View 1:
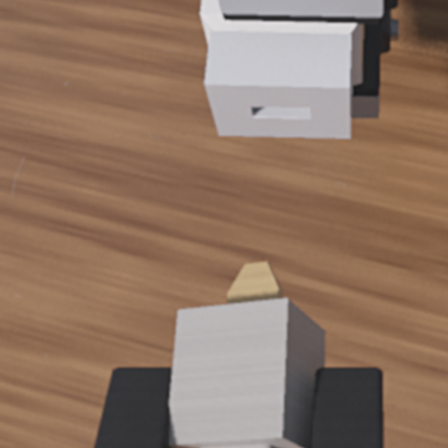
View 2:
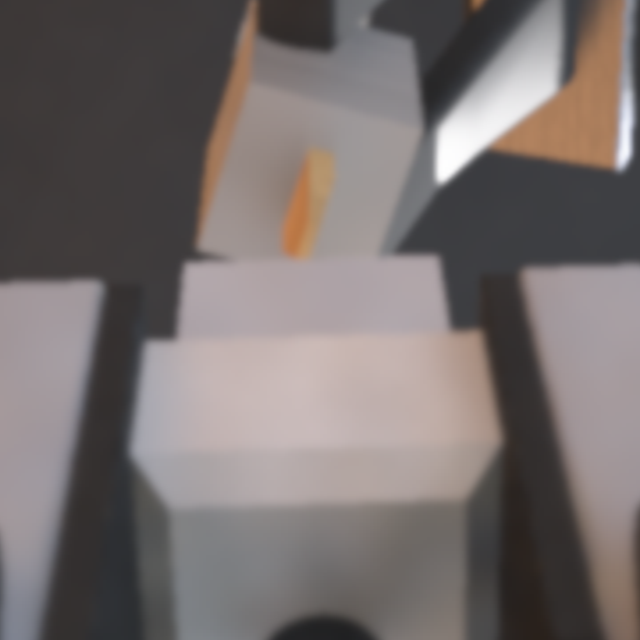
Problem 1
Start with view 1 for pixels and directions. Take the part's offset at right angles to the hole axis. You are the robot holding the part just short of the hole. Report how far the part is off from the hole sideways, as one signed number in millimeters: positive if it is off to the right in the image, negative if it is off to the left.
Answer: -2 mm
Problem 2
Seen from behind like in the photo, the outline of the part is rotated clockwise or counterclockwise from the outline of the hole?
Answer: counterclockwise
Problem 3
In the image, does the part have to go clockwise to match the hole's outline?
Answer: Yes.
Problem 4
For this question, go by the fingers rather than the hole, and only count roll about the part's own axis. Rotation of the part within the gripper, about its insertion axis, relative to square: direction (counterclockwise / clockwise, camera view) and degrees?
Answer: counterclockwise, 18°
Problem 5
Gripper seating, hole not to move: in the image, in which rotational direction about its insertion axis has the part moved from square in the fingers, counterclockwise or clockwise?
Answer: Counterclockwise
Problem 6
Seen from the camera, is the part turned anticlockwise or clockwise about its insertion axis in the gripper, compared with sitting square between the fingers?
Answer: Anticlockwise
